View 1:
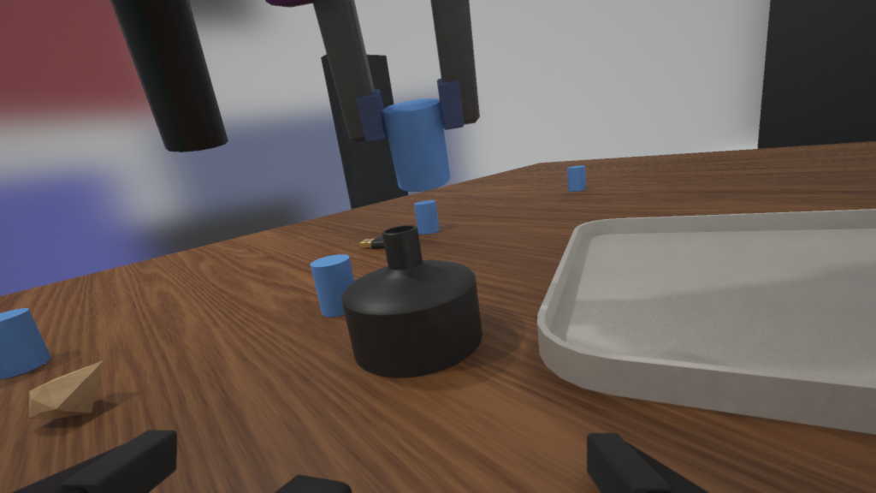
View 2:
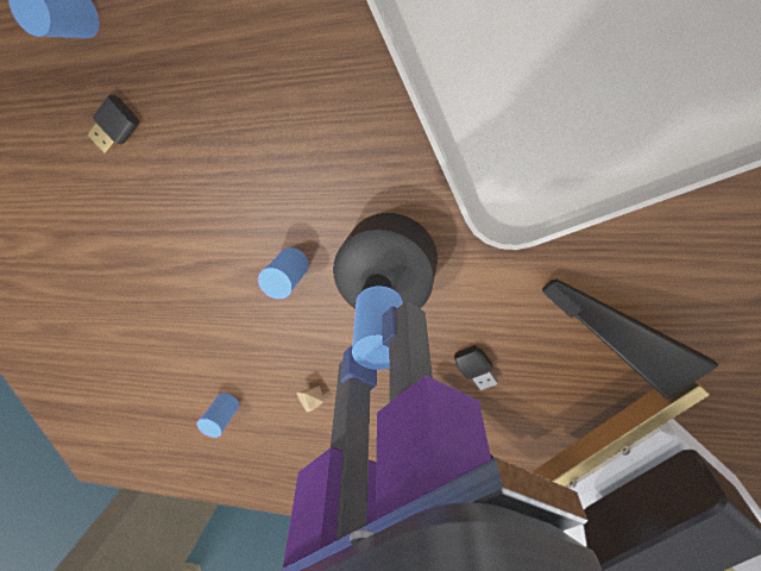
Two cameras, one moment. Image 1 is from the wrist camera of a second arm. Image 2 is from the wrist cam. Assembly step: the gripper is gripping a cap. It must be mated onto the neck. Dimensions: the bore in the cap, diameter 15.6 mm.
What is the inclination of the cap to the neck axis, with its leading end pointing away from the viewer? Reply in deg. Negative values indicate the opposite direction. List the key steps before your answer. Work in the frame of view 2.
Leading end at (379, 303)
20 mm back along its center line: (378, 339)
If it were straight, that would be at (368, 331)
The difference has a component of 4.0 px away from the viewer
At about 2.06 px/mm, that's 4.0 / 2.06 = 1.9 mm
Its rear end leans asin(1.9 / 20) = 5° that way, so its leading end points toward the viewer
Answer: -5

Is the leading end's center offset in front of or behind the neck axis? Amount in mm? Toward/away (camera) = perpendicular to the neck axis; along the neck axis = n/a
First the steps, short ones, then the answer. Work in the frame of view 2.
View 2: leading end at (379, 303), neck at (372, 300)
View 1: leading end at (424, 181), neck at (399, 229)
Let g be the gap along the axis, d the offset away from view 2's camera, and s the offset to the right in view 2
s ≈ 3.3 mm
In view 2 it looks -0.1 mm out along the axis: 0.57 g + 0.82 d - 0.01 s = -0.1
In view 1 it looks 15.9 mm out along the axis: 0.98 g - 0.04 d - 0.2 s = 15.9
Solving: g = 16.4 mm, d = -11.5 mm
Answer: in front, 11.5 mm

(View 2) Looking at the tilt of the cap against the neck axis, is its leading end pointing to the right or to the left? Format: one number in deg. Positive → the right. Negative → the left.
-14

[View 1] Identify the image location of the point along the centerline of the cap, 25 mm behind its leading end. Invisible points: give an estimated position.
(411, 111)

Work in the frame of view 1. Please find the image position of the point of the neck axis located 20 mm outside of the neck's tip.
(390, 176)

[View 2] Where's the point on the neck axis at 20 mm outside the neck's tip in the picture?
(361, 325)

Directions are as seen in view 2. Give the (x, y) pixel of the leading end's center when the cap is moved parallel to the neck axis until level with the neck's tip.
(386, 283)

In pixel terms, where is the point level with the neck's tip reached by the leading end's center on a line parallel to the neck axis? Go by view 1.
(430, 224)

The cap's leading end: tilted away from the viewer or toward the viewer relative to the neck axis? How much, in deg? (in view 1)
away, 15°

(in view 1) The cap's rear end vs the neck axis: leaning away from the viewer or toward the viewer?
toward

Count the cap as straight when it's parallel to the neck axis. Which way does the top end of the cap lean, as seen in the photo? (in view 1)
Left

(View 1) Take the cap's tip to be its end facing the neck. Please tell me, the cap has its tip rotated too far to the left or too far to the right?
Too far to the right.
